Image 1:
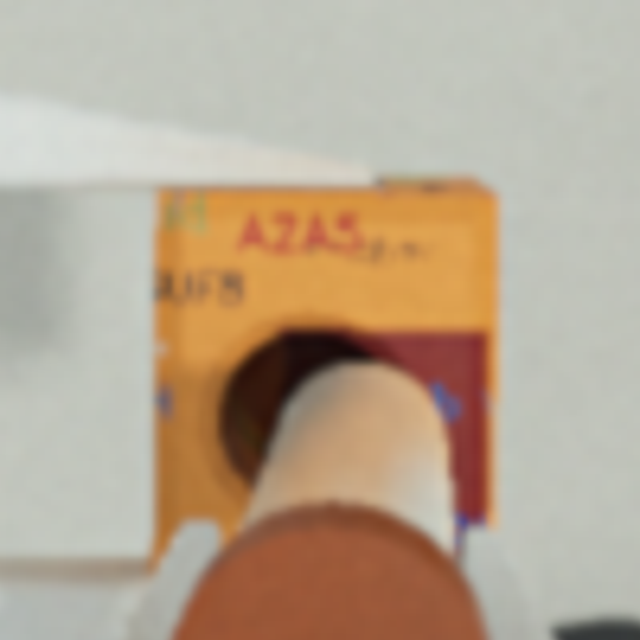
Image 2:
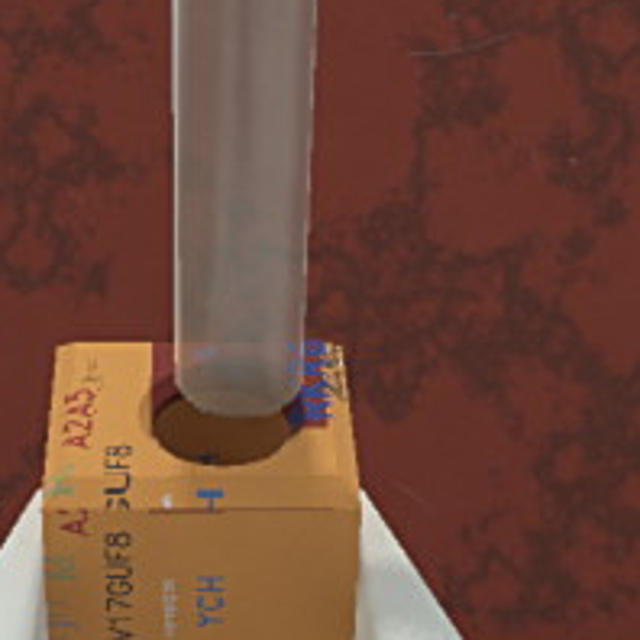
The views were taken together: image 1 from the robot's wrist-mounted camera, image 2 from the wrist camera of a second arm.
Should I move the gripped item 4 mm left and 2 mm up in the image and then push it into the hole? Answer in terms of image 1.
Yes. It's already straight, so go ahead.
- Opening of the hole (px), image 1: [308, 421]
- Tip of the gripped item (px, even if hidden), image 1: [362, 447]
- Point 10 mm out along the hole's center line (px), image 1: [307, 434]
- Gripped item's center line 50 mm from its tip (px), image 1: [350, 531]
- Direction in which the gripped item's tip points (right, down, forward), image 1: [0.04, 0.03, 1.00]
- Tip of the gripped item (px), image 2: [238, 383]
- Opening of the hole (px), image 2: [221, 413]
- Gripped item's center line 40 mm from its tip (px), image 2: [244, 34]
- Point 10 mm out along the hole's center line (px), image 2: [222, 331]
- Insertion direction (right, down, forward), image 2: [0.01, 0.87, 0.50]
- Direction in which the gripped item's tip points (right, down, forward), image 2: [0.01, 0.85, 0.52]
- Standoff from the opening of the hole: 1 mm
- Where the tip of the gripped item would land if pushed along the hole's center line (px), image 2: [238, 388]
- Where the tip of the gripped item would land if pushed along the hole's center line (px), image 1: [362, 446]
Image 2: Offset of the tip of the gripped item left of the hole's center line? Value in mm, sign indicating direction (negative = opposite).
-2
